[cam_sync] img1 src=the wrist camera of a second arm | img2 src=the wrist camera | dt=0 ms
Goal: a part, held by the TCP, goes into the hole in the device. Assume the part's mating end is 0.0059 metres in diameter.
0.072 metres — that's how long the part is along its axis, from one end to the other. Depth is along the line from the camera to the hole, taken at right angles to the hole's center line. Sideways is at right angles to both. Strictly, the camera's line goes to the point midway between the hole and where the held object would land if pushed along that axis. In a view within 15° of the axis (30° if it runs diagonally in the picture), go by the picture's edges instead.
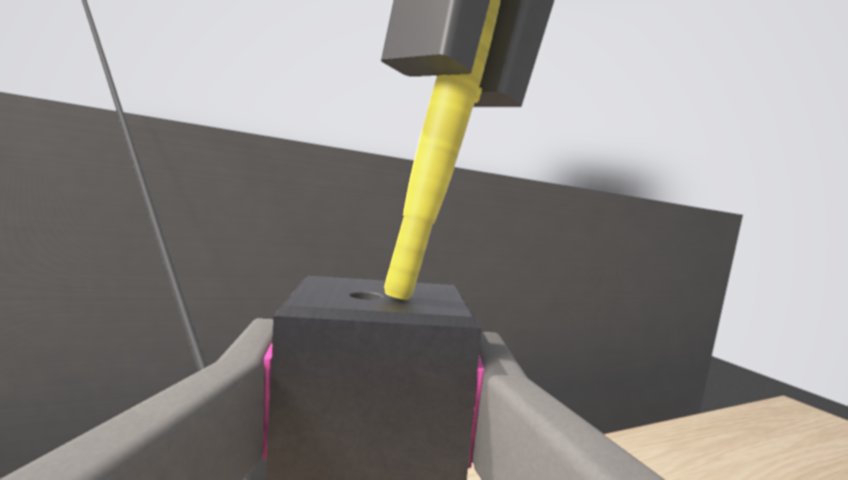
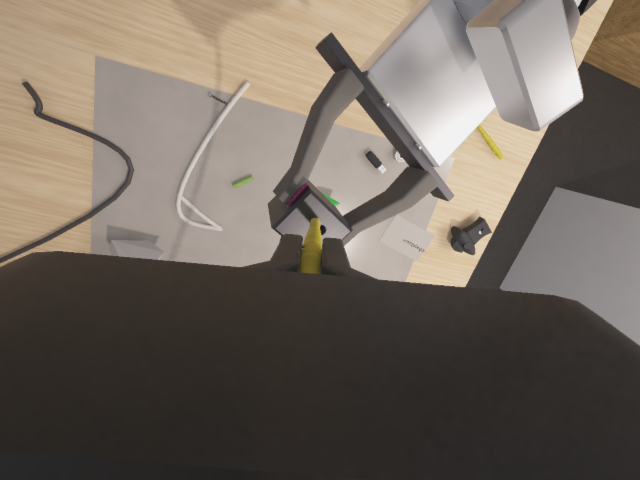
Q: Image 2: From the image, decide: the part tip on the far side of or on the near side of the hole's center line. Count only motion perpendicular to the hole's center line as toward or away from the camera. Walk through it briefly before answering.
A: Image 2: leading end at [315, 222], hole at [320, 230]
Image 1: leading end at [396, 296], hole at [365, 295]
Let g be the gap along the axis, d the offset away from image 2's camera, and s the offset to the right in image 2
s ≈ -0.5 mm
In image 2 it looks -5.6 mm out along the axis: 0.44 g + 0.9 d = -5.6
In image 1 it looks 0.2 mm out along the axis: 0.97 g + 0.08 d - 0.21 s = 0.2
Solving: g = 0.6 mm, d = -6.5 mm
Final answer: Near side
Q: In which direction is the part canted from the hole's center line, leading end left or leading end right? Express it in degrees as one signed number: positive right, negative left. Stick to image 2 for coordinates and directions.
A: +10
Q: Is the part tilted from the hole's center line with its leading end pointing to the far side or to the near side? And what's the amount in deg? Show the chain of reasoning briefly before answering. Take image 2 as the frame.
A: Leading end at [315, 222]
50 mm back along its center line: [311, 258]
If it were straight, that would be at [336, 264]
The difference has a component of 15.4 px to the near side
At about 1.98 px/mm, that's 15.4 / 1.98 = 7.8 mm
Its tail end leans asin(7.8 / 50) = 9° that way, so its leading end points to the far side
Final answer: 9° to the far side
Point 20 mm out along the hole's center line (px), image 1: [372, 198]
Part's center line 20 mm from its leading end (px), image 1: [423, 201]
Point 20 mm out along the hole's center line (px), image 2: [327, 245]
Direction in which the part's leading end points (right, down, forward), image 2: [0.03, -0.36, 0.93]
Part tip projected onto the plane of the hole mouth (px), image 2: [315, 221]
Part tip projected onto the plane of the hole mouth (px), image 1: [396, 299]
